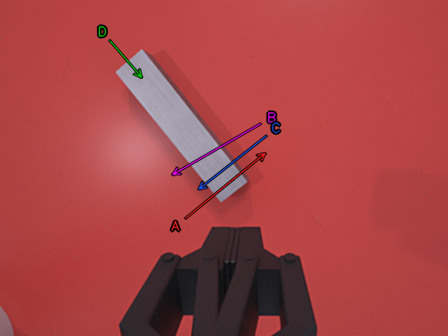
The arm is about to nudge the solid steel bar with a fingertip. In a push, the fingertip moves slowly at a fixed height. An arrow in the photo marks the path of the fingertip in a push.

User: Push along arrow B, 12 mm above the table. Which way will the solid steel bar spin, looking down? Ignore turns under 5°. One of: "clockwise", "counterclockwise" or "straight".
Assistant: clockwise
